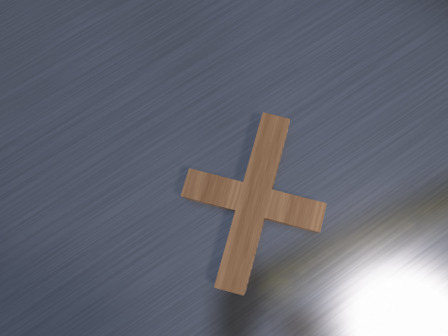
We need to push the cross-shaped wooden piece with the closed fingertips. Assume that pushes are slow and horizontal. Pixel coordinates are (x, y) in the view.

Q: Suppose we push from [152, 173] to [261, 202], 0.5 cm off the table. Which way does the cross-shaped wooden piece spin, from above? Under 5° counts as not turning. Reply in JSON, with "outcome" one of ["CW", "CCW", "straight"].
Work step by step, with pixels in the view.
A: In the view, it goes mostly right.
The center of mass is at [254, 201].
The push's line passes through the center of mass.
Pushing right, through the center of mass, slides it with almost no turn.
Answer: {"outcome": "straight"}
